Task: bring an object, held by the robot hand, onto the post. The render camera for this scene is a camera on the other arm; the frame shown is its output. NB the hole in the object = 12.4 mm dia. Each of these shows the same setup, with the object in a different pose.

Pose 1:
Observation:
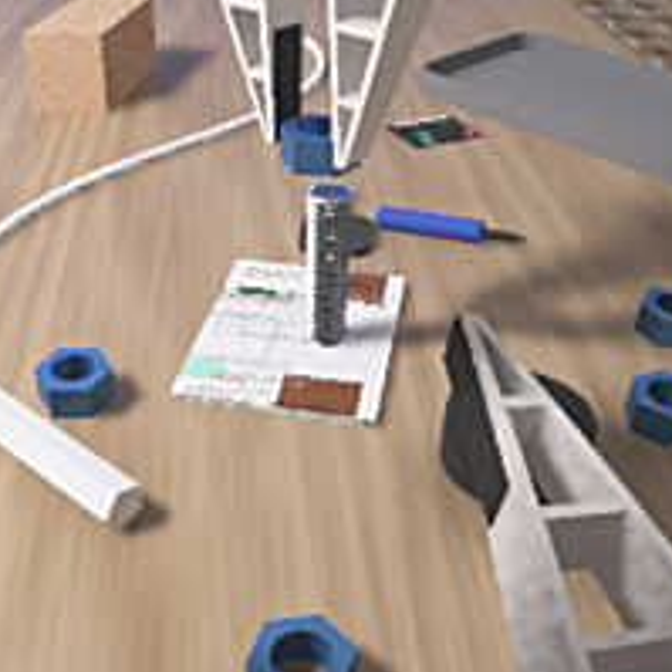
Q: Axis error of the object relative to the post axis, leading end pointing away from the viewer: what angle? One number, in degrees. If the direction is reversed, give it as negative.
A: 0
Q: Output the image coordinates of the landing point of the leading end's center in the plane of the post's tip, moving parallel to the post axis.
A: [320, 183]

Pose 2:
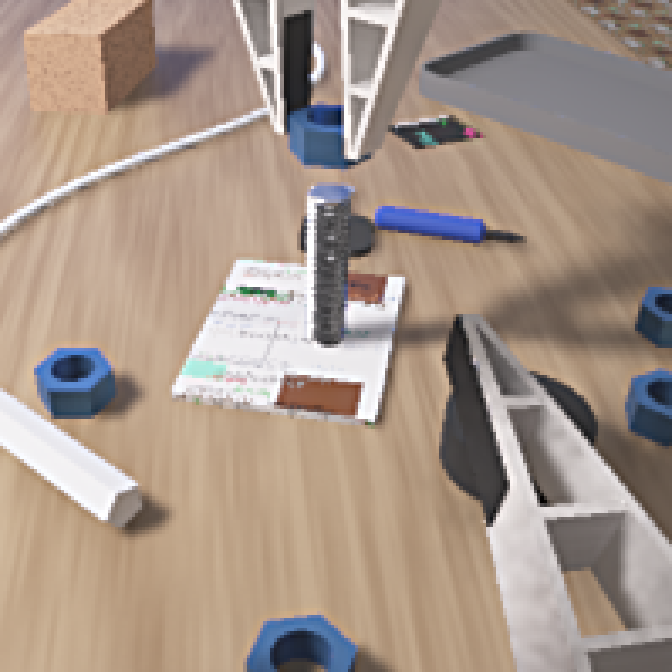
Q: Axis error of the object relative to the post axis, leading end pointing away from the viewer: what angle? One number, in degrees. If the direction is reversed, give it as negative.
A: 0
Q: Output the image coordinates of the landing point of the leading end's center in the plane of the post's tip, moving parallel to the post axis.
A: [330, 192]

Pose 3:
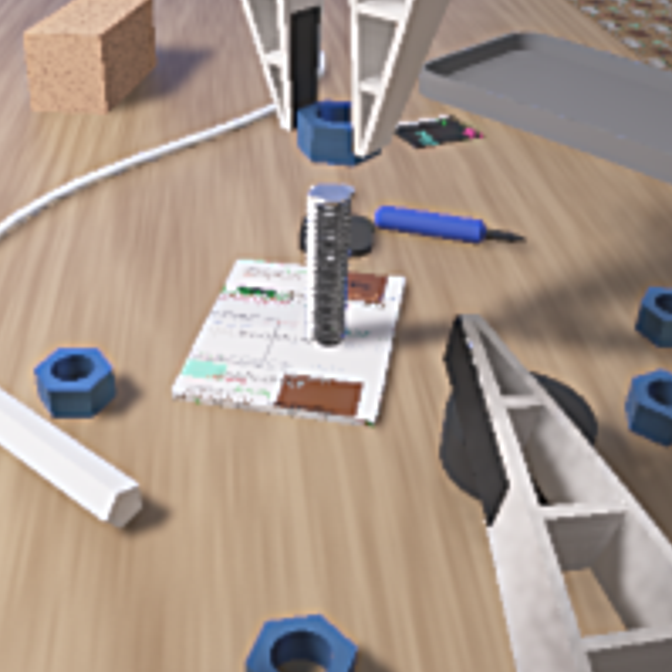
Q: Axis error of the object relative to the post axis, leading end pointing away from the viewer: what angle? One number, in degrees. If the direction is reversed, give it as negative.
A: 0
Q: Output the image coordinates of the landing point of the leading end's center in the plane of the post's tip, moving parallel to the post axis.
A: [337, 194]

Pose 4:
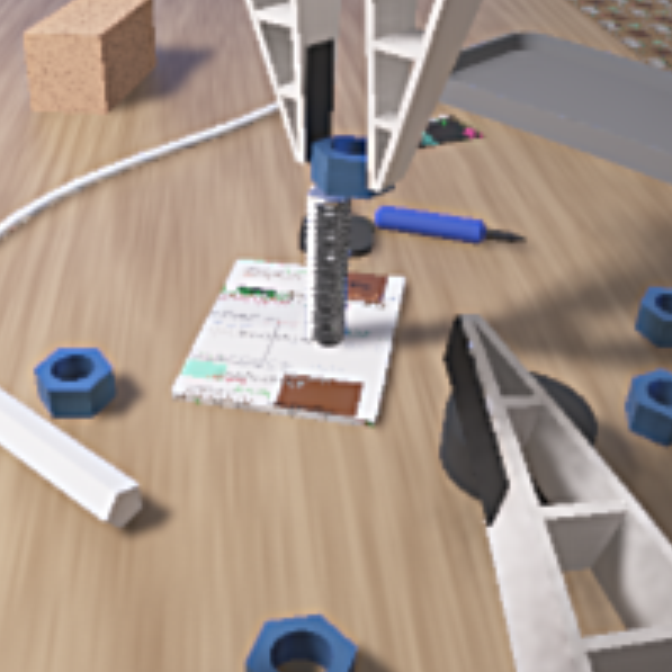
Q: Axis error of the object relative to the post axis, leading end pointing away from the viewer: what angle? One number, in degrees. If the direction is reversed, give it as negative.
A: -4
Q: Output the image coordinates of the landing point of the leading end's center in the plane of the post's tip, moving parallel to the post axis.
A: [351, 202]

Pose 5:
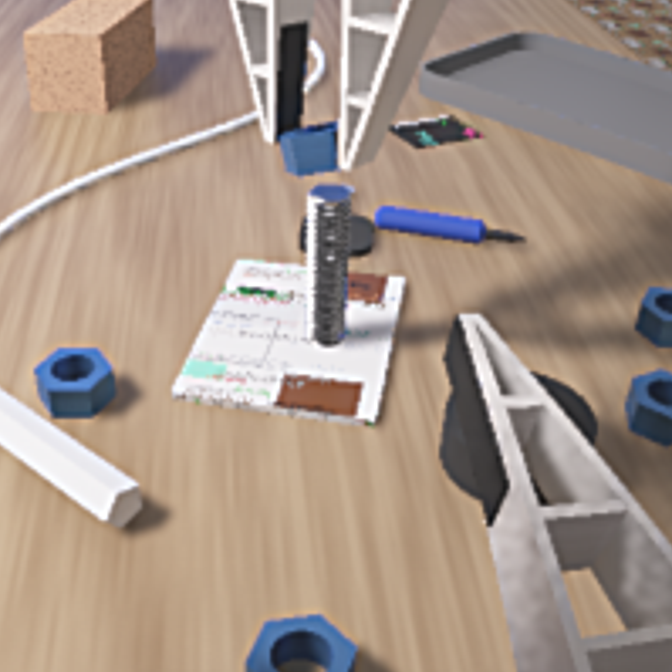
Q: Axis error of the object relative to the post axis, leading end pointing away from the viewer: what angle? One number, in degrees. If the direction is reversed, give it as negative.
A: -15
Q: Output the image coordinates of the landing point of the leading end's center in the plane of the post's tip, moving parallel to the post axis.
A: [326, 194]

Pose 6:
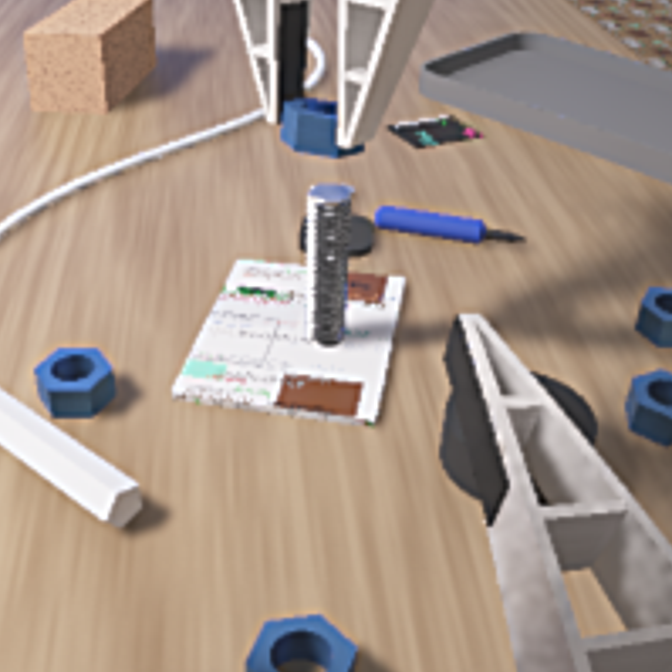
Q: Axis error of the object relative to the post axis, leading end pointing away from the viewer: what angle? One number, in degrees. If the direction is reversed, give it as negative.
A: -8
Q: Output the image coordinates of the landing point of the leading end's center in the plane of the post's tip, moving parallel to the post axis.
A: [320, 194]

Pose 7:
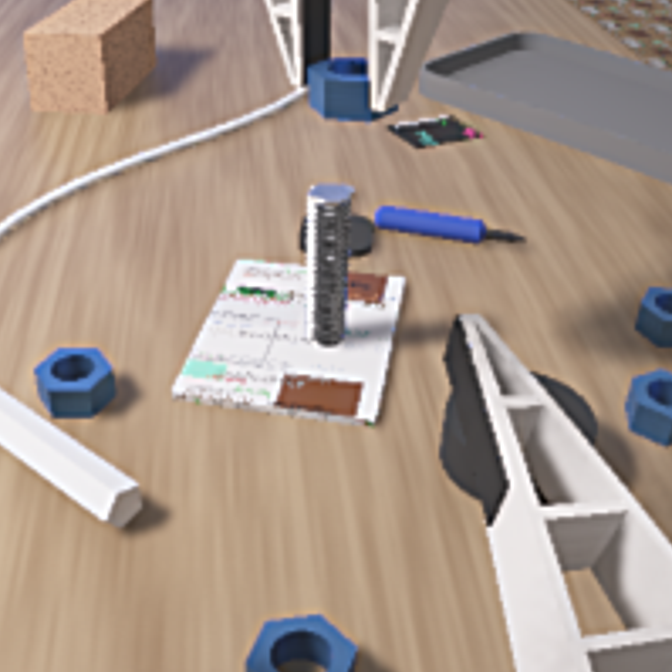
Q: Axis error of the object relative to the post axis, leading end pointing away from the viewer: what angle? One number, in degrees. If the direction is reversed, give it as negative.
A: -2
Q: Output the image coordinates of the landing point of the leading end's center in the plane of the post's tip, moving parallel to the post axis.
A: [349, 210]

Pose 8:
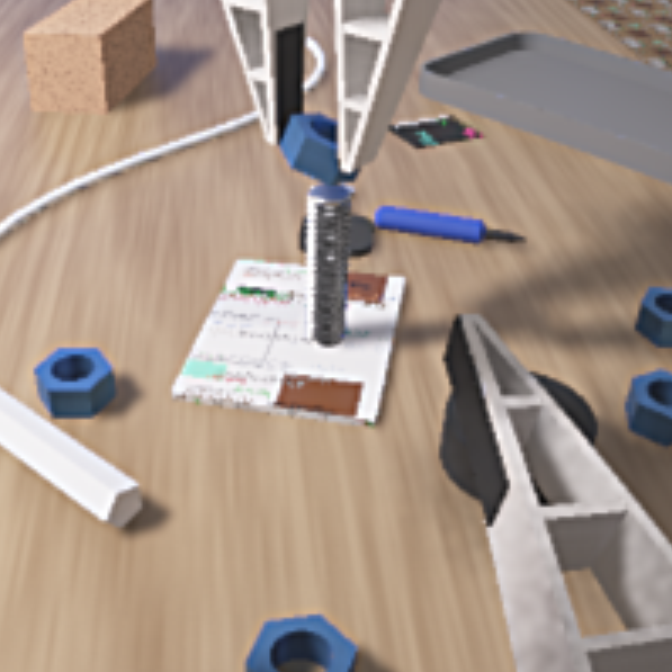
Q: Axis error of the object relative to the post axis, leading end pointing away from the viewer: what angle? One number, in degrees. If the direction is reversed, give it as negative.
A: +1
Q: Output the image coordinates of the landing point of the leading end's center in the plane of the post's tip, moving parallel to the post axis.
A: [316, 188]
